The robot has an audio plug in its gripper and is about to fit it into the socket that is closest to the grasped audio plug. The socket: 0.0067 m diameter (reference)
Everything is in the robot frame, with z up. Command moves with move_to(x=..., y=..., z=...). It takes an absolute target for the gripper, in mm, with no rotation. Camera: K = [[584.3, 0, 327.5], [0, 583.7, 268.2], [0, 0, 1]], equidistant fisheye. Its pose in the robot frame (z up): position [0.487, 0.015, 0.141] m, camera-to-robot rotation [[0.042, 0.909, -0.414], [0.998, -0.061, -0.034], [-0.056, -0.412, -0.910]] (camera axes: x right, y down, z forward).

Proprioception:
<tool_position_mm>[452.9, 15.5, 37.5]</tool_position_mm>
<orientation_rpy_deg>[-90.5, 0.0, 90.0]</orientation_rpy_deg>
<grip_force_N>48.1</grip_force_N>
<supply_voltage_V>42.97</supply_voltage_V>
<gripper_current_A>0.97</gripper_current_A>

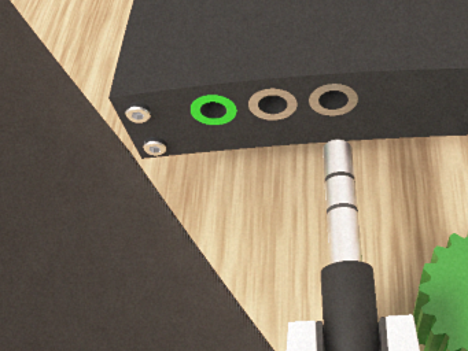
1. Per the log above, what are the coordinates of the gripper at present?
[452.9, 15.5, 37.5]

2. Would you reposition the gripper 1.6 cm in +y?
move_to(x=452.9, y=31.5, z=37.5)

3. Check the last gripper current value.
0.97 A
